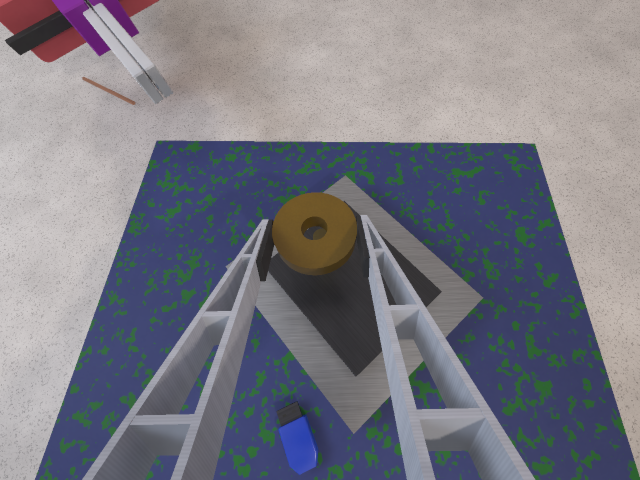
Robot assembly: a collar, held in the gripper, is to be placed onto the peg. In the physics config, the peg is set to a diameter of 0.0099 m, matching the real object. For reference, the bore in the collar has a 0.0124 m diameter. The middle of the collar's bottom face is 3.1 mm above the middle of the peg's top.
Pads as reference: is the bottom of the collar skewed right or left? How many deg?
0°

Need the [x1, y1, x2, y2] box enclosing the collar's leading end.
[276, 203, 355, 275]

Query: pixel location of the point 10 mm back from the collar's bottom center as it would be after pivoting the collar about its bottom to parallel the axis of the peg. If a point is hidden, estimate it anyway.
(314, 228)

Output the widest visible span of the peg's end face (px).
19 px

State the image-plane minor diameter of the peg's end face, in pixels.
18 px

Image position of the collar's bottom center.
(315, 237)

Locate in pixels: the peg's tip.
(322, 237)

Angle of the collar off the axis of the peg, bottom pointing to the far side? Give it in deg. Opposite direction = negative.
-1

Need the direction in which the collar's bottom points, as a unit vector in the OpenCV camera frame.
[0.05, 0.42, 0.91]

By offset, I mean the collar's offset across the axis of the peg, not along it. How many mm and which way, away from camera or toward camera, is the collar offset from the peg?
1 mm toward the camera.

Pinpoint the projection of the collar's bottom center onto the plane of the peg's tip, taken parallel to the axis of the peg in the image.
(316, 239)

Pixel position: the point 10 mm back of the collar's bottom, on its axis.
(314, 228)
